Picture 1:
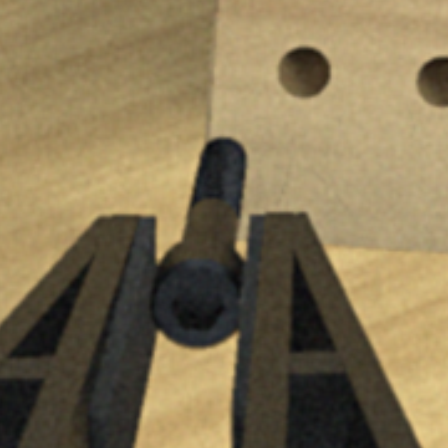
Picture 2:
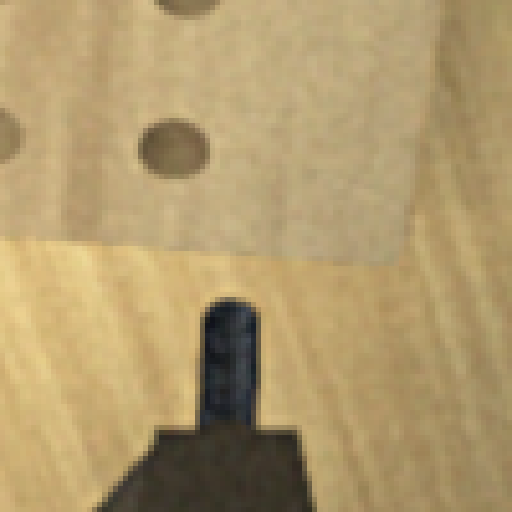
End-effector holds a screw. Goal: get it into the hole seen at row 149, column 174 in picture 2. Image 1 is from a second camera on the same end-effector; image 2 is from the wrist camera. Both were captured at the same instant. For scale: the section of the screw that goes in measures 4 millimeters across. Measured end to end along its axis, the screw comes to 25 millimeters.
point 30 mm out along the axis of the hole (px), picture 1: [299, 216]
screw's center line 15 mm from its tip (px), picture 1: [209, 239]
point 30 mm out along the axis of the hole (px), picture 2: [154, 441]
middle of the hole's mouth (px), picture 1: [304, 72]
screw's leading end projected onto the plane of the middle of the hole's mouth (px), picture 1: [231, 115]
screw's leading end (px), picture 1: [223, 158]
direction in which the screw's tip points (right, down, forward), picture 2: [0.02, -0.66, 0.75]
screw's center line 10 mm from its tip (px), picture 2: [227, 419]
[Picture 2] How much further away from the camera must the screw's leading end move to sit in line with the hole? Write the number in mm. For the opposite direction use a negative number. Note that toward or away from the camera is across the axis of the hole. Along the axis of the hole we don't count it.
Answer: -6
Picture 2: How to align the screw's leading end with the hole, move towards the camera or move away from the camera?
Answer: towards
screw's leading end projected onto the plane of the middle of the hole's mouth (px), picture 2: [234, 231]
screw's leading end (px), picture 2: [230, 320]
